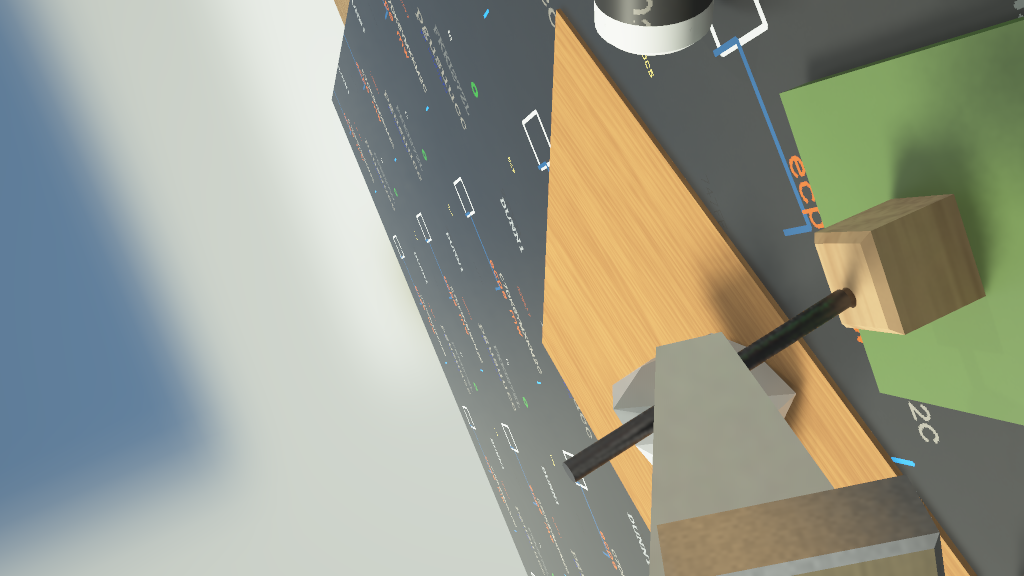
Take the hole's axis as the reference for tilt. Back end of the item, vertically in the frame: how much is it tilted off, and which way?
7°, down
